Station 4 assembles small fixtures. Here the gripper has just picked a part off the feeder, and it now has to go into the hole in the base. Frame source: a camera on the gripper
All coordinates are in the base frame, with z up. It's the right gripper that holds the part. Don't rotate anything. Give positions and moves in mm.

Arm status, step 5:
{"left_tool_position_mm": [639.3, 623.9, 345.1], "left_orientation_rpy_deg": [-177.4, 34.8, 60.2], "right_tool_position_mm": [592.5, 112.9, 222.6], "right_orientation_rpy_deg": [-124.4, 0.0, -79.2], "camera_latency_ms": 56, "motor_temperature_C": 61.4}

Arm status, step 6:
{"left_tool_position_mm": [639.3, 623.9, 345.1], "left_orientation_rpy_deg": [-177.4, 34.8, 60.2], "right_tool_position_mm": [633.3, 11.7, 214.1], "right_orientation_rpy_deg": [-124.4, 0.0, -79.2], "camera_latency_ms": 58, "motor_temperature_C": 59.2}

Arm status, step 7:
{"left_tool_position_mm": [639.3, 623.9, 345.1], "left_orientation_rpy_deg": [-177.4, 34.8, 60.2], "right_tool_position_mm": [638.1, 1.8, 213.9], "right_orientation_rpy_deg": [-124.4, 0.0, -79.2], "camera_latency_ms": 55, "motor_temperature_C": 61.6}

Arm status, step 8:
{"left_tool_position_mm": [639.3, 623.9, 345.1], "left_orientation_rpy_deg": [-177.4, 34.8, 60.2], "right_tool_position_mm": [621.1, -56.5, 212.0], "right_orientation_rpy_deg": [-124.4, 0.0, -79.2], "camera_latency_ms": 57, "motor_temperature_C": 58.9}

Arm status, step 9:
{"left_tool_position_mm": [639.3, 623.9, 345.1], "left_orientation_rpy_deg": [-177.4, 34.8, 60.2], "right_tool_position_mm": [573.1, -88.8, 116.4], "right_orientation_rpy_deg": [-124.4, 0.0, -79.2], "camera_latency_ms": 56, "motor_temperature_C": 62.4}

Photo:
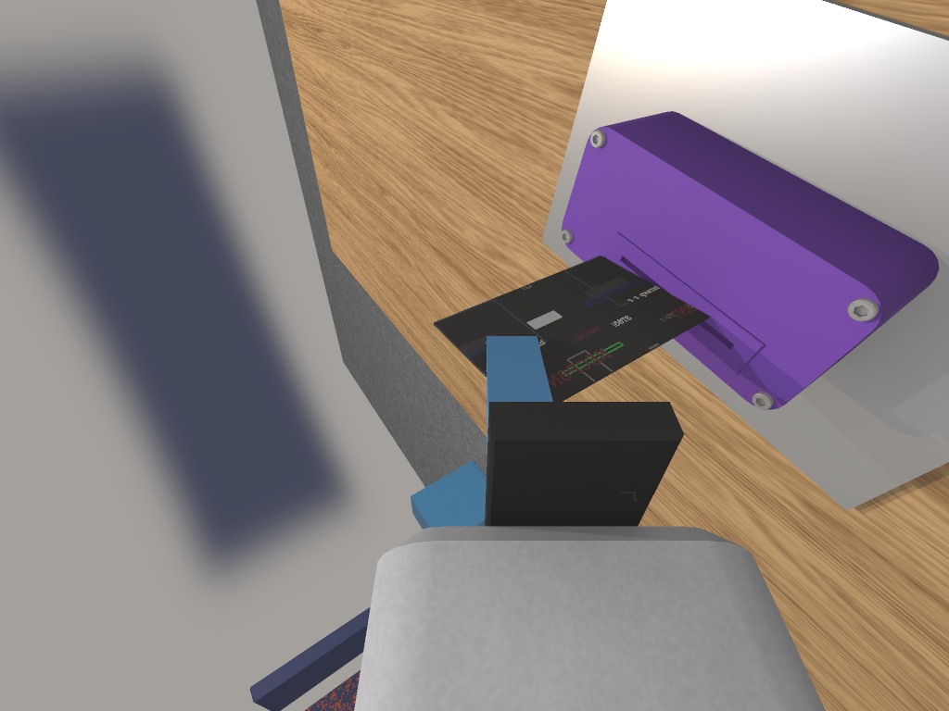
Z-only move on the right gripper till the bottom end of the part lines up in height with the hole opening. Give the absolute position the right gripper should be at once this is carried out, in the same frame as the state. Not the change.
[573.1, -88.8, 116.2]

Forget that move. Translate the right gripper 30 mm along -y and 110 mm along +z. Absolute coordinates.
[573.1, -118.8, 226.4]

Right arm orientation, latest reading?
[-124.4, 0.0, -79.2]
